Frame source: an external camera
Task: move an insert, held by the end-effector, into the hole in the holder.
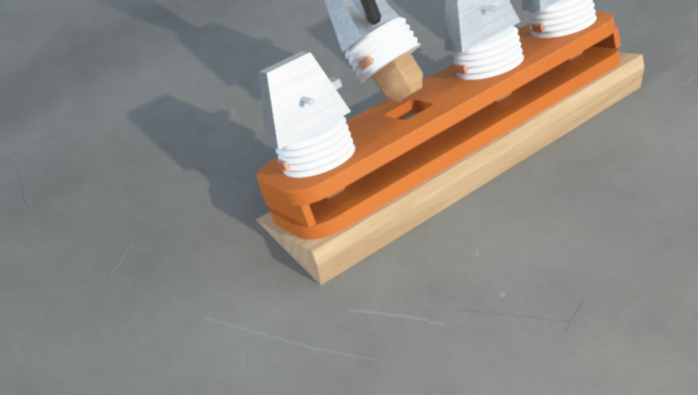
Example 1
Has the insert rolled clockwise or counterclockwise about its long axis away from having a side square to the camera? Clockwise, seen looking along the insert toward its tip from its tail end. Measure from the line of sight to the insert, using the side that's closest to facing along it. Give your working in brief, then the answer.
Across its tip, its midline runs from (402,100) to (417,90)
Square to the camera, that would run from (400,100) to (419,89)
So it's rolled about 33° clockwise
Final answer: clockwise
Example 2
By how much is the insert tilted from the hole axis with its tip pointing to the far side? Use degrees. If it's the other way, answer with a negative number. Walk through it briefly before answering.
If it were straight, the insert would be seen about 71° from end-on
It's seen about 92° from end-on
Its tail end leans 92 - 71 = 21° to the far side, so its tip points to the near side
Final answer: -21
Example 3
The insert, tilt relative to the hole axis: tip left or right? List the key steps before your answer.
Tip at (410,95)
30 mm back along its center line: (370,30)
If it were straight, that would be at (389,23)
The difference has a component of 20.7 px left
At about 2.58 px/mm, that's 20.7 / 2.58 = 8.0 mm
Its tail end leans asin(8.0 / 30) = 15° that way, so its tip points right
Final answer: right
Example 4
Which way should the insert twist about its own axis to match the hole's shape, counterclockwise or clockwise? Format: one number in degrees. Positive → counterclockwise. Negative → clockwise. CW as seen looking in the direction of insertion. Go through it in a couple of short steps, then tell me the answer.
Across its tip, its midline runs from (402,100) to (417,90)
Matched to the hole, that would run from (405,98) to (414,91)
So it's rolled about 28° counterclockwise
Final answer: -28
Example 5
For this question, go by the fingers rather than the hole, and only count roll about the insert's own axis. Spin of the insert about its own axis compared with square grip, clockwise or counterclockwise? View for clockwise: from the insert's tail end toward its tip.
counterclockwise
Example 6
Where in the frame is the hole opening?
(408,109)
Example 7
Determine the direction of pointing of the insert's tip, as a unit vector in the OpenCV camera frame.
[0.53, 0.85, 0.04]
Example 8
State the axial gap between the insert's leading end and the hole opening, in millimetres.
5.3
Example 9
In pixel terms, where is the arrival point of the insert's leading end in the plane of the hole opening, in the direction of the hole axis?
(413,107)
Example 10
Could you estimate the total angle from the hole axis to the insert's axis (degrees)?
26
